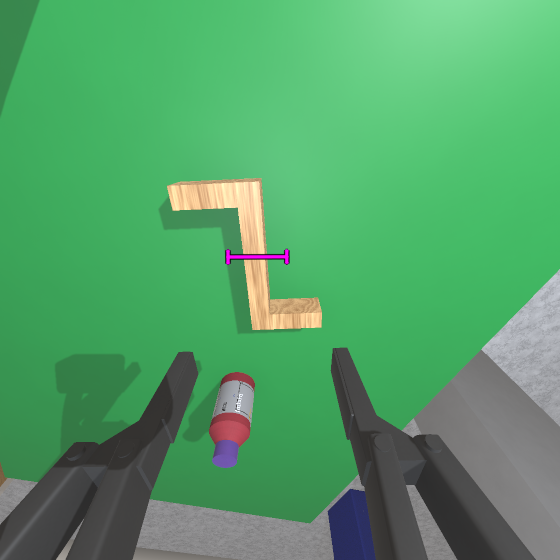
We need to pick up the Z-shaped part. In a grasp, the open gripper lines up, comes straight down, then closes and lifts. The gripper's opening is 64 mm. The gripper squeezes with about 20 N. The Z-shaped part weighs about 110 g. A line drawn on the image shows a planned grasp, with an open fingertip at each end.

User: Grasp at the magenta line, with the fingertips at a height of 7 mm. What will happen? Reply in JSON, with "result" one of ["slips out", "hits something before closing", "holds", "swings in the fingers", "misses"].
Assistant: {"result": "holds"}
